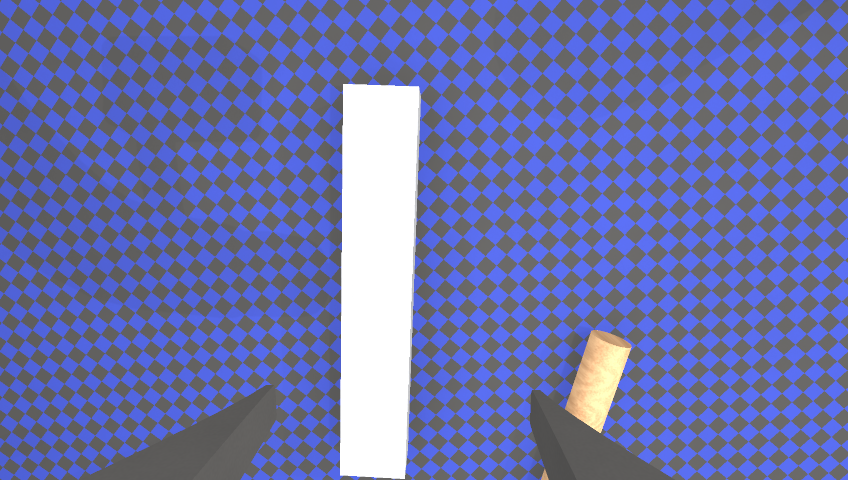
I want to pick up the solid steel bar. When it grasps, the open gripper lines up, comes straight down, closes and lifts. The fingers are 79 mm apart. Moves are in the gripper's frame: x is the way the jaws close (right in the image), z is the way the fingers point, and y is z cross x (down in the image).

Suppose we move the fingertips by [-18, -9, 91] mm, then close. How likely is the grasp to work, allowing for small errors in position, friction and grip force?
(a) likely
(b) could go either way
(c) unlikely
a

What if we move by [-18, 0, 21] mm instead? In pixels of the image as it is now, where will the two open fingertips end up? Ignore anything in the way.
[249, 368] and [466, 372]

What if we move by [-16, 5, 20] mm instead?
[254, 384] and [472, 388]

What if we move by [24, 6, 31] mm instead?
[368, 372] and [573, 375]

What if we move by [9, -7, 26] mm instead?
[327, 346] and [540, 349]
